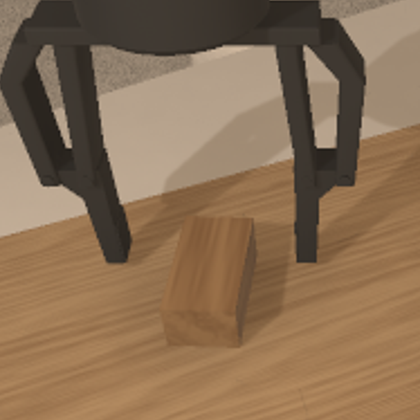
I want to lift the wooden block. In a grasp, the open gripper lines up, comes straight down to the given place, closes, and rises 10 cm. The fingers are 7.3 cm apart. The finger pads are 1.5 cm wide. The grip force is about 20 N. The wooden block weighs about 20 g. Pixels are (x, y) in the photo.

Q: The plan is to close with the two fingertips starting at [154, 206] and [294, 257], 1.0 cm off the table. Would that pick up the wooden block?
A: No.
